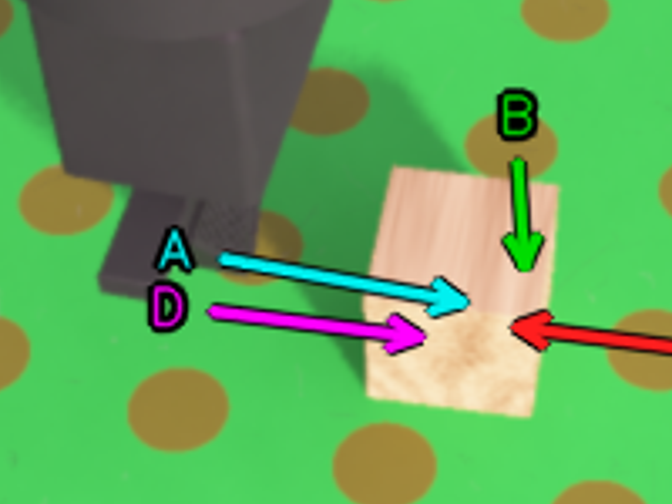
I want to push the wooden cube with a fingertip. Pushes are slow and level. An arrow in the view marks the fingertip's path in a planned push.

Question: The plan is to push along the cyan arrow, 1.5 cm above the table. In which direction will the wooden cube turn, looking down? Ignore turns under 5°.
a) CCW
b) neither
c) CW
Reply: b
